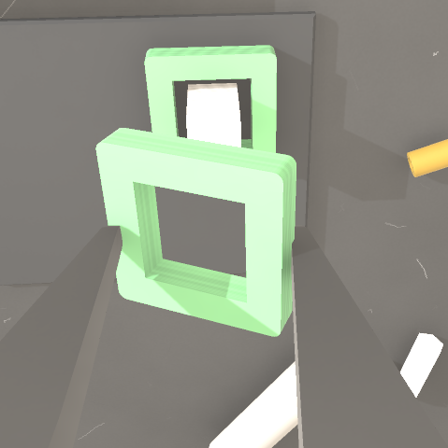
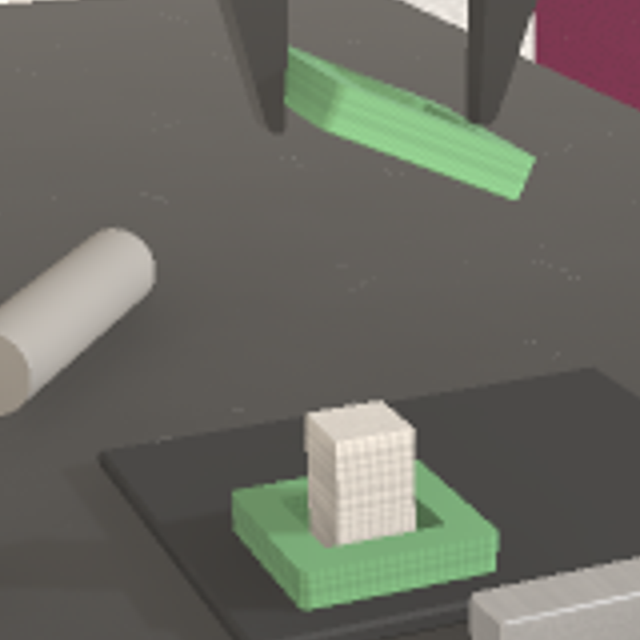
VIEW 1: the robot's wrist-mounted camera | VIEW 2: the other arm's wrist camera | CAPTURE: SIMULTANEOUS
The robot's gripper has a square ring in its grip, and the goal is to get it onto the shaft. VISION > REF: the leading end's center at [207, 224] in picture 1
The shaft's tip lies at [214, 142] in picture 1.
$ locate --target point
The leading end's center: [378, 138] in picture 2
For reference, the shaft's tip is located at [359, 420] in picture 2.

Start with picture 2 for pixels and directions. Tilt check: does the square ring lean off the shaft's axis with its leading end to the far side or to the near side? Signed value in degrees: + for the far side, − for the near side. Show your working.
If it were straight, the square ring would be seen about 76° from end-on
It's seen about 85° from end-on
Its back end leans 85 - 76 = 9° to the far side, so its leading end points to the near side
=> -9

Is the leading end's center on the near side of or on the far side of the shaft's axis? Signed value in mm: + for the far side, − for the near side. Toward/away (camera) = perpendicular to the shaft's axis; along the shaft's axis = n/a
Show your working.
Picture 2: leading end at [378, 138], shaft at [359, 420]
Picture 1: leading end at [207, 224], shaft at [214, 142]
Let g be the gap along the axis, d the offset away from picture 2's camera, and s the offset to the right in picture 2
s ≈ 4.0 mm
In picture 2 it looks 41.8 mm out along the axis: 0.93 g + 0.37 d = 41.8
In picture 1 it looks 14.8 mm out along the axis: 0.44 g + 0.84 d - 0.32 s = 14.8
Solving: g = 47.2 mm, d = -5.6 mm
=> -5.6

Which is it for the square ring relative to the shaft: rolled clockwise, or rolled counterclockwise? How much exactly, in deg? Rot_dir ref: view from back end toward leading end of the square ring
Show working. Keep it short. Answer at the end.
Across its leading end, its midline runs from [279, 102] to [472, 173]
Matched to the shaft, that would run from [279, 102] to [472, 173]
So it's rolled about 0°
=> 0°

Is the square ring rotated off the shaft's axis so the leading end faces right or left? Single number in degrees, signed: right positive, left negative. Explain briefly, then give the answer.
Leading end at [378, 138]
10 mm back along its center line: [404, 75]
If it were straight, that would be at [377, 72]
The difference has a component of 27.3 px right
At about 6.8 px/mm, that's 27.3 / 6.8 = 4.0 mm
Its back end leans asin(4.0 / 10) = 24° that way, so its leading end points left
=> -24

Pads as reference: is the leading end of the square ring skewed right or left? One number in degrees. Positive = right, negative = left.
-21

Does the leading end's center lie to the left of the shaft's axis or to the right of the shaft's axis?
Right

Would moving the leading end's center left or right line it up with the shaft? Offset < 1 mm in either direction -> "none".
Left

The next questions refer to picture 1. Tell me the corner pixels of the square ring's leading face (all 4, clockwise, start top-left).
[116, 125], [297, 155], [292, 315], [137, 277]

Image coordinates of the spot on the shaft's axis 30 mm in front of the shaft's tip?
[216, 205]

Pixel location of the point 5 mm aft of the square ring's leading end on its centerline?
[195, 238]

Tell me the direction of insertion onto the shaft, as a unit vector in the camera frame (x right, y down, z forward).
[-0.08, -0.57, 0.82]

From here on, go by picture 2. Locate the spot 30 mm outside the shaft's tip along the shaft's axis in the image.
[354, 240]

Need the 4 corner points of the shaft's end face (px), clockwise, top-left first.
[305, 413], [381, 400], [413, 428], [335, 442]

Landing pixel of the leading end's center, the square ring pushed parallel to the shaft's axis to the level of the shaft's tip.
[384, 433]

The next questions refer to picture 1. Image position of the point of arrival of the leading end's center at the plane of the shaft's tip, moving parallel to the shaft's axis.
[206, 118]

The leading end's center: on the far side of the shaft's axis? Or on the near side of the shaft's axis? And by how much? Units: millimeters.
Near side, 6.7 mm

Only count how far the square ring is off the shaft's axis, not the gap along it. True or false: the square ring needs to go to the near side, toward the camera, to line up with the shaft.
False
